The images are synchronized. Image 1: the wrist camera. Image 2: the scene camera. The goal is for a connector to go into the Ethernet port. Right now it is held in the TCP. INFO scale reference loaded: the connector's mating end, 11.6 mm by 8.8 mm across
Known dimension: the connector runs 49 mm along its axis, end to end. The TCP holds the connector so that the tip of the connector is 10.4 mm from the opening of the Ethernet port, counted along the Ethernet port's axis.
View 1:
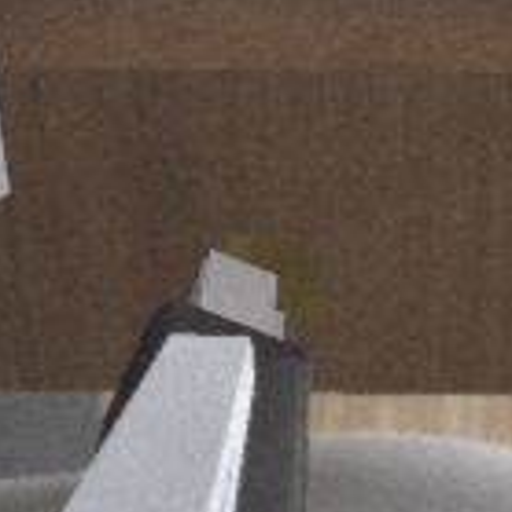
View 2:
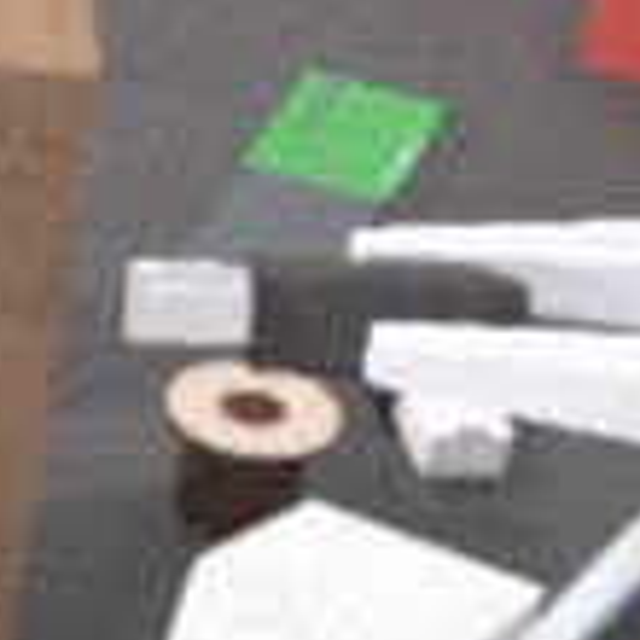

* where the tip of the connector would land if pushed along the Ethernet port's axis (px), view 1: (232, 258)
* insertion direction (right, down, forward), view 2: [-1.00, -0.08, 0.04]
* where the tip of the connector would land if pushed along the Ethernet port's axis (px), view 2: (43, 301)
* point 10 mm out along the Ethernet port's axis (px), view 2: (124, 274)
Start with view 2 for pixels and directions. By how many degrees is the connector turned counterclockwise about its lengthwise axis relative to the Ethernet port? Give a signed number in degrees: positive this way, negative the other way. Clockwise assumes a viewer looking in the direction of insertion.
-25
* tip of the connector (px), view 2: (126, 307)
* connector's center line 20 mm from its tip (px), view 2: (288, 315)
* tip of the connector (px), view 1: (218, 313)
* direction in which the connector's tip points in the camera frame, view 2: [-0.99, -0.06, 0.12]
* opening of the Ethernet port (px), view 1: (264, 287)
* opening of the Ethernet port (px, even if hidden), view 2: (44, 268)
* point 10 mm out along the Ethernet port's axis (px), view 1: (253, 340)
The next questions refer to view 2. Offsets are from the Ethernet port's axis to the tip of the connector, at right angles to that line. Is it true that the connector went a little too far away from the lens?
No
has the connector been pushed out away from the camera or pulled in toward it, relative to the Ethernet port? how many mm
pulled in toward the camera, 1.2 mm
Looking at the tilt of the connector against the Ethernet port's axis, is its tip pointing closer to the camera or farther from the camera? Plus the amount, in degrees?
4° farther
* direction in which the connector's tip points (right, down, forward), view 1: [-0.05, -0.38, 0.92]
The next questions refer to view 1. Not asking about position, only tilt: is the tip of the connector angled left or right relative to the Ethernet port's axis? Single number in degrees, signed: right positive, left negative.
-3
